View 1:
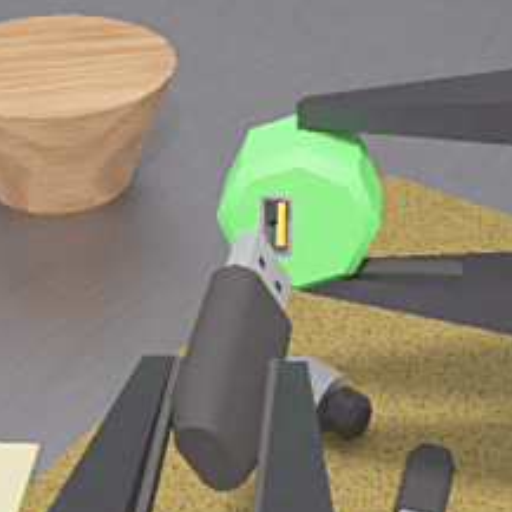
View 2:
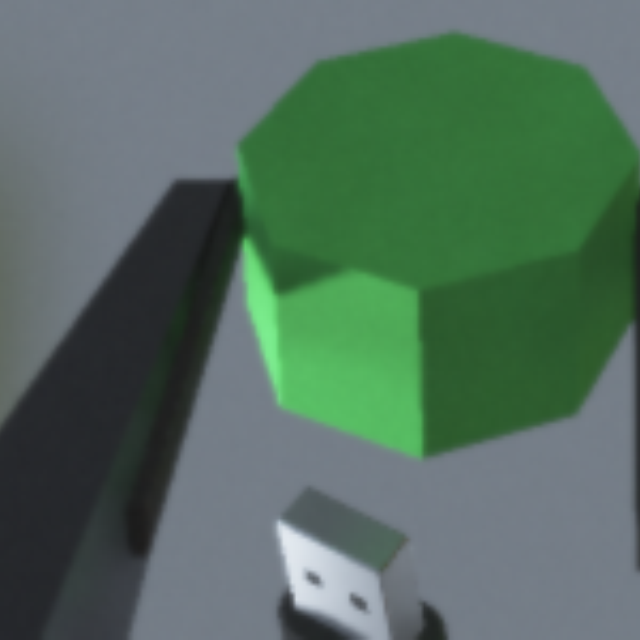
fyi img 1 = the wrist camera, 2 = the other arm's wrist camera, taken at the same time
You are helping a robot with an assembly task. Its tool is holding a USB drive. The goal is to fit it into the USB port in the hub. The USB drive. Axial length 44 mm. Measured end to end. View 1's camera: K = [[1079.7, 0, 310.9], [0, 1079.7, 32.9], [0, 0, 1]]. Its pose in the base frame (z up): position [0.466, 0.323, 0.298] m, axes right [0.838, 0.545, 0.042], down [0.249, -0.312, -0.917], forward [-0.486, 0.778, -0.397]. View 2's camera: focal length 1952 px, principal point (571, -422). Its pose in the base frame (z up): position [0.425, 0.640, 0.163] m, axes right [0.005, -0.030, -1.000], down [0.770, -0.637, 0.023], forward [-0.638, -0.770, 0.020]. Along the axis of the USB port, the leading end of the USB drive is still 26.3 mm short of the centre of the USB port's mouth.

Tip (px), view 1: (264, 257)
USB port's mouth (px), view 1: (276, 226)
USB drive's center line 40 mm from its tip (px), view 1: (214, 439)
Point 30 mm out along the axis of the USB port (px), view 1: (259, 319)
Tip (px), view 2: (342, 527)
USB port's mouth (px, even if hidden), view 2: (448, 295)
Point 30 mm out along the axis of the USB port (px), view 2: (454, 558)
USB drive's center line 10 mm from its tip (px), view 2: (357, 603)
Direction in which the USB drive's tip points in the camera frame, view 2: [-0.09, -0.90, -0.42]
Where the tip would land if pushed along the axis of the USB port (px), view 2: (330, 295)
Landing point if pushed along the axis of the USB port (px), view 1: (278, 181)

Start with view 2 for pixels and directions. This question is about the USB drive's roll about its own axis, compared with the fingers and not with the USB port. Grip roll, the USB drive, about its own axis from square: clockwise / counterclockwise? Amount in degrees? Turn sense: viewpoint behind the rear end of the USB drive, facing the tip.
Counterclockwise, 31 deg

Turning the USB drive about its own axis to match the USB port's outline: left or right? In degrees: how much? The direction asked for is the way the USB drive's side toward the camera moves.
Right, 30 deg

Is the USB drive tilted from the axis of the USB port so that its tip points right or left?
Left

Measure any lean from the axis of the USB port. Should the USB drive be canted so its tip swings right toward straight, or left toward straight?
Right

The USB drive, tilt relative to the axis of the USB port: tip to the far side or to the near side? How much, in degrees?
Near side, 3 deg
